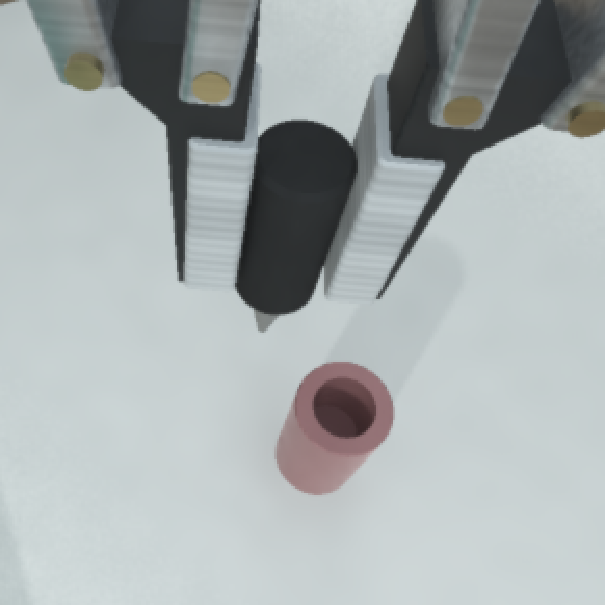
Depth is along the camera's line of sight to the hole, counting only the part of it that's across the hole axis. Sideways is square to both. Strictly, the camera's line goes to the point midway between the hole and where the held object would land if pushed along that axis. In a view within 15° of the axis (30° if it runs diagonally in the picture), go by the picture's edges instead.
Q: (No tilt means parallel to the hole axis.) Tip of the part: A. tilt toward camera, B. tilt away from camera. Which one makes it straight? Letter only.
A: B
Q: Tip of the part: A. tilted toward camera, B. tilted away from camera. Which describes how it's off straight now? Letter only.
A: A
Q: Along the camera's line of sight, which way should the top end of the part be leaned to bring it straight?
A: Toward the camera
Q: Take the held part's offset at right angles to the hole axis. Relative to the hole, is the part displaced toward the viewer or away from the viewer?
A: Away from the viewer
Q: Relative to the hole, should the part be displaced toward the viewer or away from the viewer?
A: Toward the viewer
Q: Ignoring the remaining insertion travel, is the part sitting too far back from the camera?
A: Yes.
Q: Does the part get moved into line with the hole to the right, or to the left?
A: right
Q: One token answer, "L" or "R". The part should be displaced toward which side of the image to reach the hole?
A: R
